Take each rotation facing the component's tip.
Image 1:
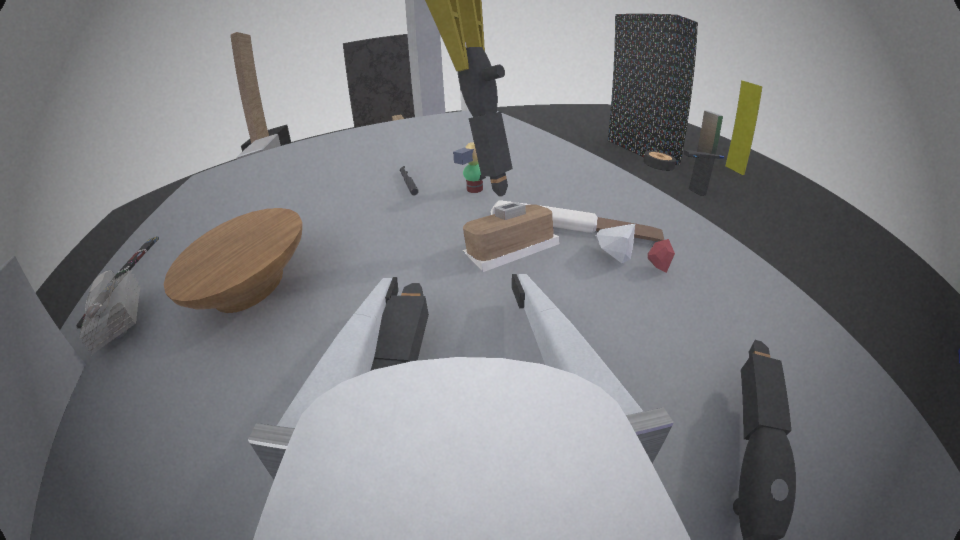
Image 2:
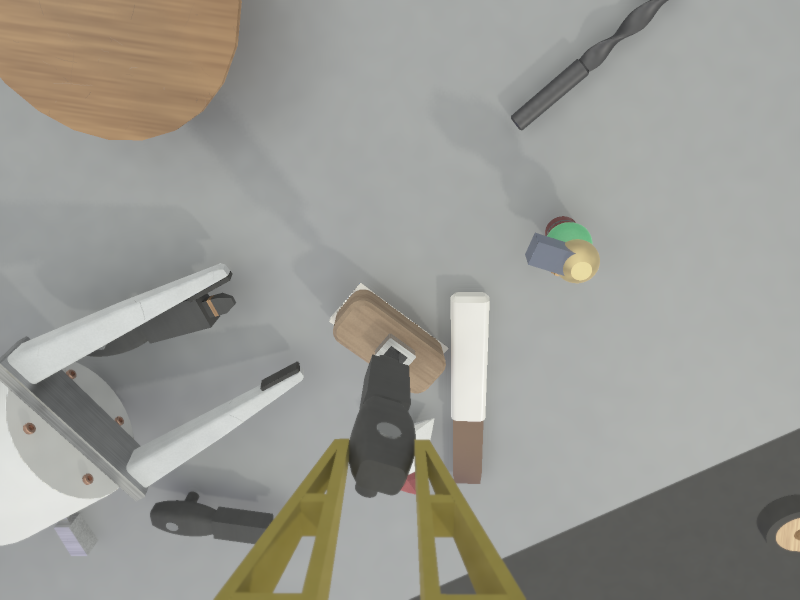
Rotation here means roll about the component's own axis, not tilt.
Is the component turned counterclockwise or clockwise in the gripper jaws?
counterclockwise
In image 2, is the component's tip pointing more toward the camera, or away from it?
away
